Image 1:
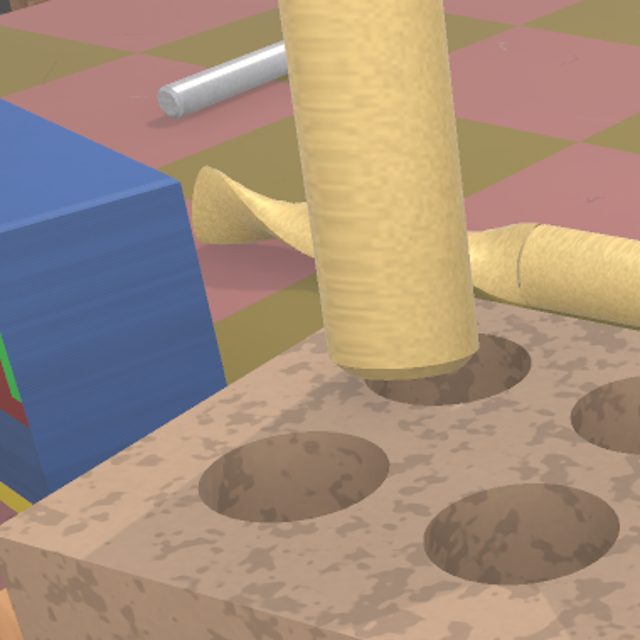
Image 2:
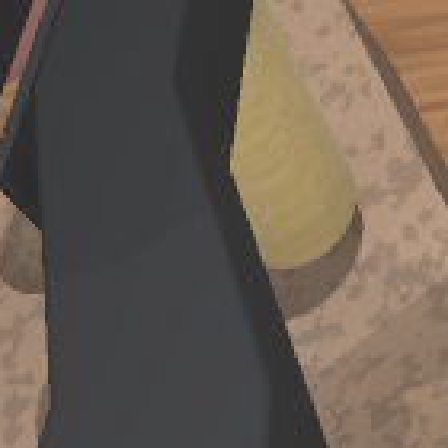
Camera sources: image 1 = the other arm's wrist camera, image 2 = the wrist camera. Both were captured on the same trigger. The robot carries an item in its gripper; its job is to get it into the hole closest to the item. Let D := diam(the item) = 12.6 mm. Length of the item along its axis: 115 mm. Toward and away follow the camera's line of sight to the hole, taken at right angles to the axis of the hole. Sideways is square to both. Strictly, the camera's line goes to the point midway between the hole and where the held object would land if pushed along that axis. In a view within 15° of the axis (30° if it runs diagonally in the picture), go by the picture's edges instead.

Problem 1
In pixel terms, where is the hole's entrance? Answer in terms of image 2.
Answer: (296, 249)
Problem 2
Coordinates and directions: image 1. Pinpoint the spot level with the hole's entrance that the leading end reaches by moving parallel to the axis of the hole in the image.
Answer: (408, 378)
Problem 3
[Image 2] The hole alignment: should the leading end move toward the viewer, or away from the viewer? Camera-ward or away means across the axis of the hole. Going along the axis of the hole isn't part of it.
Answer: Toward
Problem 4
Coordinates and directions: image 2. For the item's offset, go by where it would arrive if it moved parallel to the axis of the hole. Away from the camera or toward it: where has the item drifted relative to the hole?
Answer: Away from it
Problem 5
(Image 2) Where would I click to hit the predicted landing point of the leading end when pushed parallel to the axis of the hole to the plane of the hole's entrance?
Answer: (304, 215)
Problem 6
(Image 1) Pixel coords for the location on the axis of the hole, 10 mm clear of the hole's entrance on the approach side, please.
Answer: (432, 260)
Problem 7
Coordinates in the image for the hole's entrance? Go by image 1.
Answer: (448, 367)
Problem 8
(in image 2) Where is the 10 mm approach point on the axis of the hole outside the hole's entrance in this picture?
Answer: (259, 208)
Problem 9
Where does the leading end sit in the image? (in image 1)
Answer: (406, 365)
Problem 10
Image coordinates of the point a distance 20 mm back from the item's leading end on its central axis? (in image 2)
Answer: (255, 137)
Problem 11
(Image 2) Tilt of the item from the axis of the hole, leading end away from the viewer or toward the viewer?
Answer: Away
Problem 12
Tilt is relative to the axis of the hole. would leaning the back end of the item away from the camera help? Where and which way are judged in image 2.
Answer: yes
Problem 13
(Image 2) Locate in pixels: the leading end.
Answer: (299, 210)
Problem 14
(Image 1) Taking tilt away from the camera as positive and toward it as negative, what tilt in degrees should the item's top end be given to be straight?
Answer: -11.9°
